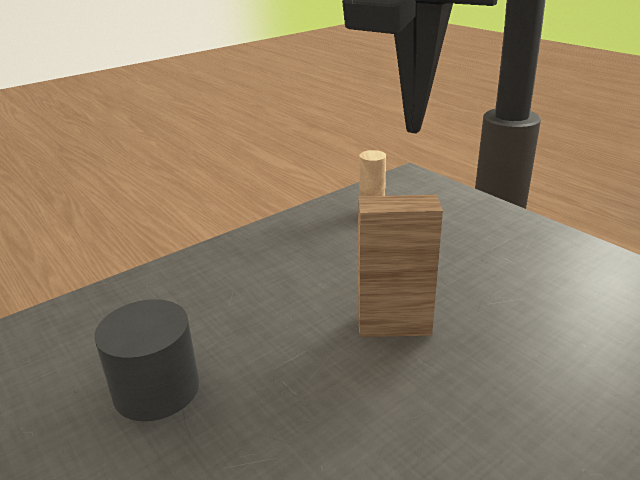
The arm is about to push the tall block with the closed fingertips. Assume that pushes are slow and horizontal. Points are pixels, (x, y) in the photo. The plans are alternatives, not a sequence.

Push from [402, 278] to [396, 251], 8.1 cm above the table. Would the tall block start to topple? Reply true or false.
true

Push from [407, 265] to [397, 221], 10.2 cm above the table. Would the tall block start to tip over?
Yes
